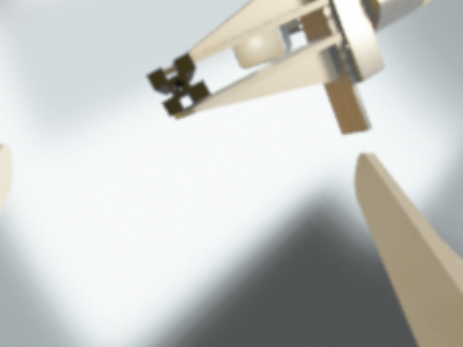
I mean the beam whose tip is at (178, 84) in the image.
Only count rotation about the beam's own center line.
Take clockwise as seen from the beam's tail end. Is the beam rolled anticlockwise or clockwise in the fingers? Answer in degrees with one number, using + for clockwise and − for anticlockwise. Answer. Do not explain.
7
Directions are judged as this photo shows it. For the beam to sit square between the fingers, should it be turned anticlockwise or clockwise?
clockwise
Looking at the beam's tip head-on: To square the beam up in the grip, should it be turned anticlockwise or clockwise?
clockwise
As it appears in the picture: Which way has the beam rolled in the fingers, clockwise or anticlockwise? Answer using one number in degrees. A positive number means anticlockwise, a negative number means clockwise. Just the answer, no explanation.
7
